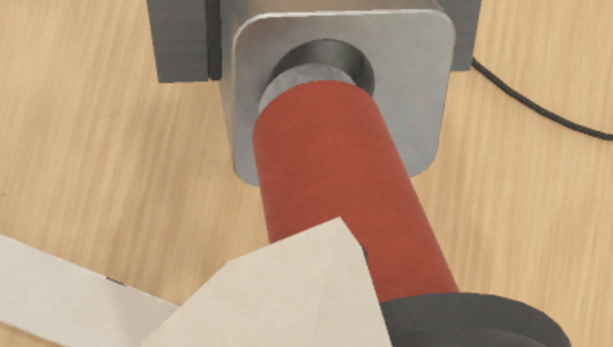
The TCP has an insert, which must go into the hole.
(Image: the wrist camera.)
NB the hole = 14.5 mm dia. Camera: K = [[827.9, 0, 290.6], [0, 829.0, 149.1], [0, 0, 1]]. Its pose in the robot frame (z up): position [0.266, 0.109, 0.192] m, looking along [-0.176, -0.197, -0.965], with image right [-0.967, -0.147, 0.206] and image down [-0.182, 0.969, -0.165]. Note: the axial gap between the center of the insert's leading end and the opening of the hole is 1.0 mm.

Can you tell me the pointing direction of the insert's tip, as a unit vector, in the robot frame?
[0.14, -0.74, -0.65]
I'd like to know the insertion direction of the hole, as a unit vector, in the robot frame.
[0.10, -0.67, -0.74]
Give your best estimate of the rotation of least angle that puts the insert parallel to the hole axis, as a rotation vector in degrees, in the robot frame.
[7, 2, -1]
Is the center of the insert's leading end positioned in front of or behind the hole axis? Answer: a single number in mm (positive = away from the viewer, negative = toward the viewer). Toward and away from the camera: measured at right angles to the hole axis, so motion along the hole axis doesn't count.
0.9
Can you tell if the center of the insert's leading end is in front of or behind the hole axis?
Behind
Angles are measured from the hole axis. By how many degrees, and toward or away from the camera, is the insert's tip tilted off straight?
7 degrees, toward the camera.
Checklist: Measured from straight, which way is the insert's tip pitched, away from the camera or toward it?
The tip is pitched 7° toward the camera.
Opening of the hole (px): (321, 89)
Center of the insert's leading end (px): (308, 103)
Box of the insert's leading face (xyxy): [261, 63, 355, 140]
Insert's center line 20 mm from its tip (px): (337, 201)
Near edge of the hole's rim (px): (305, 46)
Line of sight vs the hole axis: 31°
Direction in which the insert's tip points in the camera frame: [-0.16, -0.64, 0.75]
